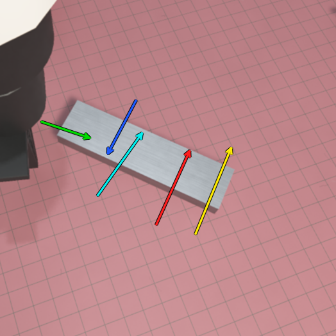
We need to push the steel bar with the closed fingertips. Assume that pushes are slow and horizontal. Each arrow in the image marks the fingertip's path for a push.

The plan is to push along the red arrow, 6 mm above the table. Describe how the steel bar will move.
It slides, and turns counterclockwise by about 30° (seen from above).
